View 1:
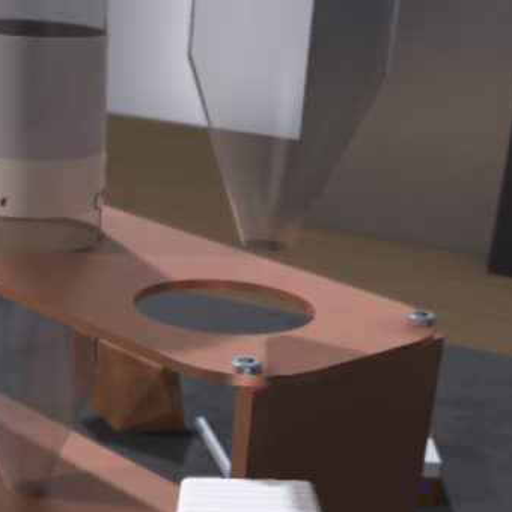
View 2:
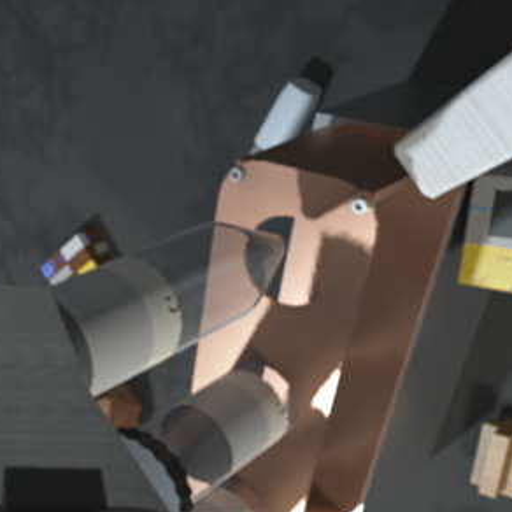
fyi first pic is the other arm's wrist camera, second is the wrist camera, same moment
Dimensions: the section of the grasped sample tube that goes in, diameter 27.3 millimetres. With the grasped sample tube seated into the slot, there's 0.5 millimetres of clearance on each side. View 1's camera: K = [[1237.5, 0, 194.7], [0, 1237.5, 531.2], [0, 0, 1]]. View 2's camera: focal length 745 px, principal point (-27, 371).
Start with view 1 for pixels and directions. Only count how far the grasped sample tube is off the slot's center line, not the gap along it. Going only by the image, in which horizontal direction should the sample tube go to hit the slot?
Leftward

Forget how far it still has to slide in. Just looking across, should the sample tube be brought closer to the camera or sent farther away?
farther away

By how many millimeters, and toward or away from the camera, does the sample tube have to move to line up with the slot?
7.7 mm away from the camera.
